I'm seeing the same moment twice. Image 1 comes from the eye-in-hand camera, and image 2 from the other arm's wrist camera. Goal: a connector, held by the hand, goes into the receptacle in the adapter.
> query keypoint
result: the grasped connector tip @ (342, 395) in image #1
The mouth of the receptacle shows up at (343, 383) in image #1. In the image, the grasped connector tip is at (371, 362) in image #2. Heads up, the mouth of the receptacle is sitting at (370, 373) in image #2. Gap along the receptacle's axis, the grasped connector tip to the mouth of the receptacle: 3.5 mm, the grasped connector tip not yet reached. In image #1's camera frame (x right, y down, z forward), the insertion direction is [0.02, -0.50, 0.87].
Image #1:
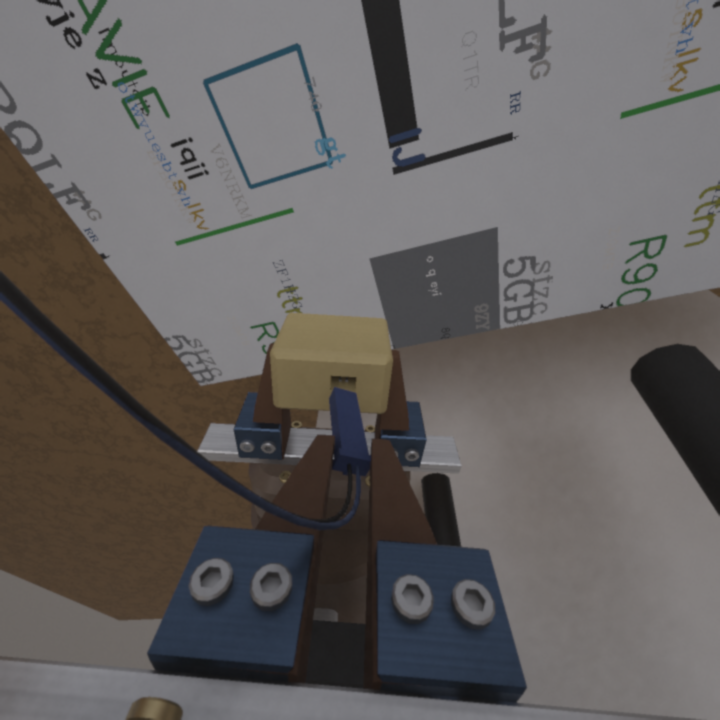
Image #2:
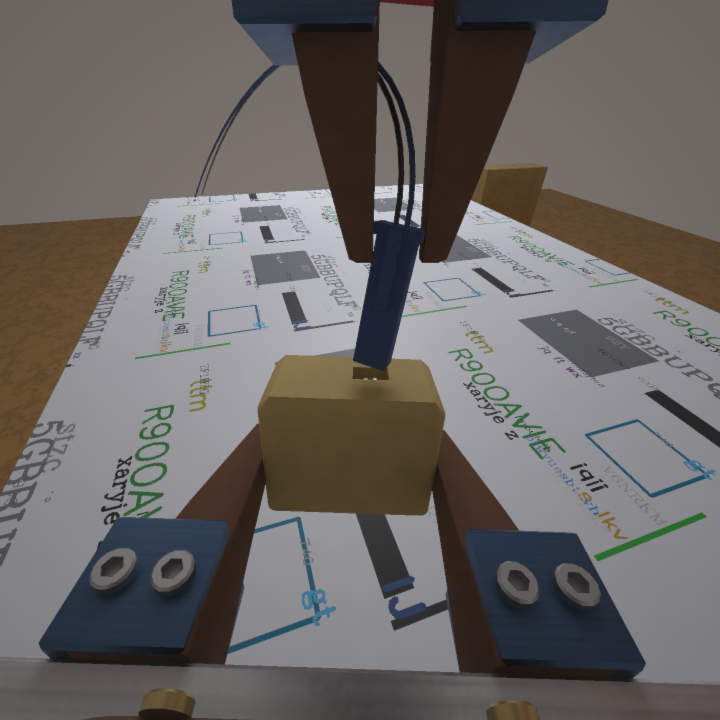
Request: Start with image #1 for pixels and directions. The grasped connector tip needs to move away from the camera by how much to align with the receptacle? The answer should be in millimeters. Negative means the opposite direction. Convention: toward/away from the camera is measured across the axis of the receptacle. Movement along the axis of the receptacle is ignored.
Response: -2
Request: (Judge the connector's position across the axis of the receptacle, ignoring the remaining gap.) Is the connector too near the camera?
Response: No
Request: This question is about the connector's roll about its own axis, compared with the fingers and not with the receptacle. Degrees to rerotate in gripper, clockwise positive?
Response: -19°
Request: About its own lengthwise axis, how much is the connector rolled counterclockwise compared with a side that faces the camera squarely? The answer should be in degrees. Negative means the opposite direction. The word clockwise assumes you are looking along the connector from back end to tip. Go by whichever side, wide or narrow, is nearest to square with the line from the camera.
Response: -29
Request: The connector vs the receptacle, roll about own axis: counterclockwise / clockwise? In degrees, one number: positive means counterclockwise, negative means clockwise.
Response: -19
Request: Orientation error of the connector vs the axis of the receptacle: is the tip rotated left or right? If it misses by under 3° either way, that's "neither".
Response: left
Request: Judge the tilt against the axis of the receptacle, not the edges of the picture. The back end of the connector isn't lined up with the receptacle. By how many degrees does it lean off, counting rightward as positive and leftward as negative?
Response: +8°
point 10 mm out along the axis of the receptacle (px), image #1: (341, 404)
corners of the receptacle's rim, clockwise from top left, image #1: (330, 375), (356, 377), (355, 391), (330, 390)
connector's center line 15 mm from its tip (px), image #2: (386, 293)
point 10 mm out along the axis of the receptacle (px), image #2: (373, 330)
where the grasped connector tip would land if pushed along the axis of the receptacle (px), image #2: (370, 377)
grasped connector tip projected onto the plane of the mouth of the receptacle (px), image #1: (342, 388)
